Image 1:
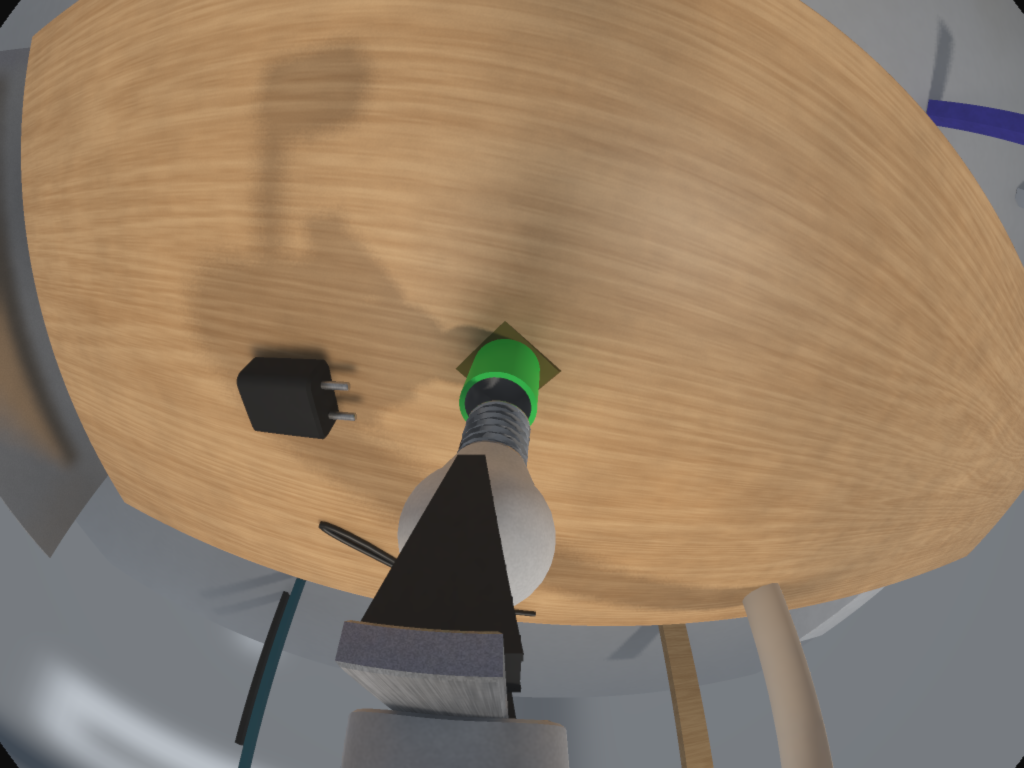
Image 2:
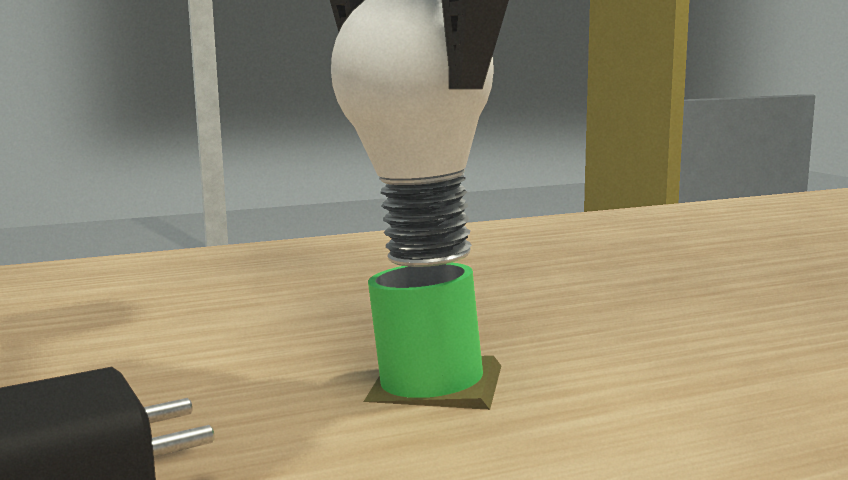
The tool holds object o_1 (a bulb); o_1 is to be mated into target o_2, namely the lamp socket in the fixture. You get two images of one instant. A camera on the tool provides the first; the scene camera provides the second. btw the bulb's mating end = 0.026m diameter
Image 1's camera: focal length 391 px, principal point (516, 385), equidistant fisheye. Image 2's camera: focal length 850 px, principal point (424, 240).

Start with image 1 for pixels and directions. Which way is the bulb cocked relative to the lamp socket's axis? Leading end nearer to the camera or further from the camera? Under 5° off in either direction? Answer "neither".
neither

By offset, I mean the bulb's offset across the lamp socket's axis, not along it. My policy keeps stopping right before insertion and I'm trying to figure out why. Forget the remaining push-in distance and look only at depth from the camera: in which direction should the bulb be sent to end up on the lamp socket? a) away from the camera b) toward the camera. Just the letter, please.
b

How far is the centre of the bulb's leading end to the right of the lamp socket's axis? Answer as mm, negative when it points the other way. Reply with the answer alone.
+2.0

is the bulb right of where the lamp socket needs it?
yes
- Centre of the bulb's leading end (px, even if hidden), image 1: (498, 425)
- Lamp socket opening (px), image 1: (497, 406)
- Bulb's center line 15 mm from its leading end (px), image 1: (493, 450)
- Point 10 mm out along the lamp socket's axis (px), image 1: (494, 420)
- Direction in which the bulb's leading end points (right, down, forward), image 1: [0.08, -0.52, 0.85]
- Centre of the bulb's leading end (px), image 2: (429, 255)
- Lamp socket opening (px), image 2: (420, 275)
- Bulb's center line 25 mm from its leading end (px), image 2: (421, 173)
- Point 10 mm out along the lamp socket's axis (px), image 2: (416, 243)
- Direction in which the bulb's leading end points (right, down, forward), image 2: [0.09, 0.97, 0.23]
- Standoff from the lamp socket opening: 6.5 mm
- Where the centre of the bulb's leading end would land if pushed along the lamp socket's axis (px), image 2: (431, 276)
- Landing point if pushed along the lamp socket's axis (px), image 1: (500, 416)
